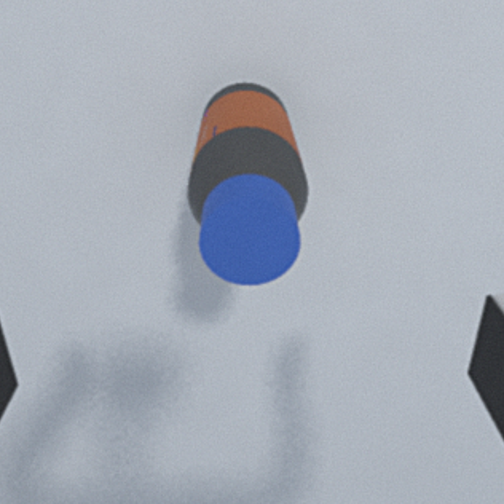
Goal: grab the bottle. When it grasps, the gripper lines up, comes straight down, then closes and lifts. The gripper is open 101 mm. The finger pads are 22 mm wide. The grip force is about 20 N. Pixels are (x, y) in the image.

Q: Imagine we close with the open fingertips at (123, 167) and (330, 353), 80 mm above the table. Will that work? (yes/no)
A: no
